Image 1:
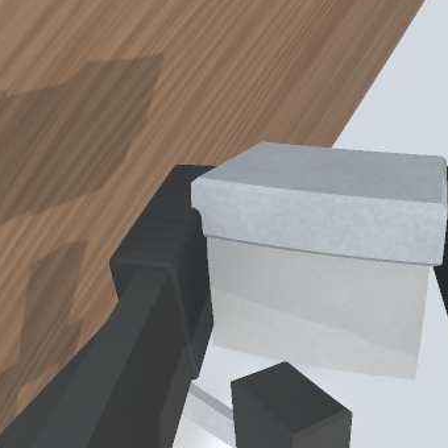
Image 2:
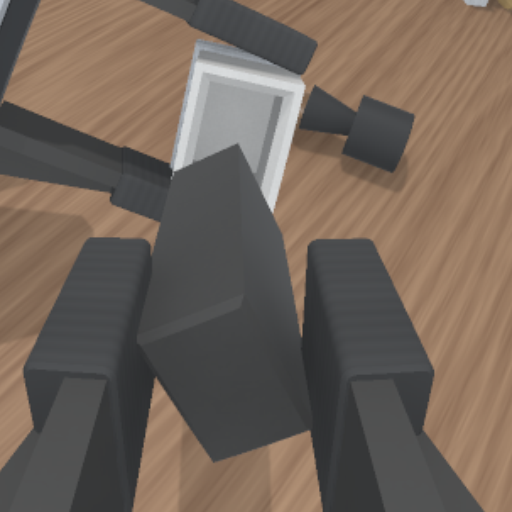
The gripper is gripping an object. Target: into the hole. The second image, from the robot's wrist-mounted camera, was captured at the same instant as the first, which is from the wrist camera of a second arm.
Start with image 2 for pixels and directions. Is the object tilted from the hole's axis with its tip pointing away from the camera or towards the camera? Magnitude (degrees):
0 degrees

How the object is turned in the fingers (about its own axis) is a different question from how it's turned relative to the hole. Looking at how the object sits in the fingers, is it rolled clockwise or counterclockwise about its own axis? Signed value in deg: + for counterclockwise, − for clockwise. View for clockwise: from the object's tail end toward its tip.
+25

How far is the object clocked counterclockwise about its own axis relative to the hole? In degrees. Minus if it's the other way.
+38

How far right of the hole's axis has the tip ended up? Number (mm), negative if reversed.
-1

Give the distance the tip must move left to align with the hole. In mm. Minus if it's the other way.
-1

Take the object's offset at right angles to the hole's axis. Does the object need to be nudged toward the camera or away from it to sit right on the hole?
Toward it

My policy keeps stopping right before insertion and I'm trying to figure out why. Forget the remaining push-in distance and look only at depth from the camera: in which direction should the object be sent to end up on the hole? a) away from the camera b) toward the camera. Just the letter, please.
b
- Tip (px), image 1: [289, 394]
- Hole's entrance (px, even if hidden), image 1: [327, 325]
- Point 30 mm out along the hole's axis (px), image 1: [322, 440]
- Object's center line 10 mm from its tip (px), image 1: [289, 428]
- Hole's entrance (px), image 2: [235, 142]
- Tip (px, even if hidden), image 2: [229, 202]
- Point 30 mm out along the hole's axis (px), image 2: [236, 189]
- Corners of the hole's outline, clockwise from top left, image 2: [209, 82], [284, 99], [259, 199], [187, 184]
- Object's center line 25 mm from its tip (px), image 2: [228, 258]
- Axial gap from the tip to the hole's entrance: 19 mm
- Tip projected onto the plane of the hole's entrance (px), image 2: [229, 172]
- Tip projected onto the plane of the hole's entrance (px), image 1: [288, 318]

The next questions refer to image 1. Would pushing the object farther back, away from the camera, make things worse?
Yes
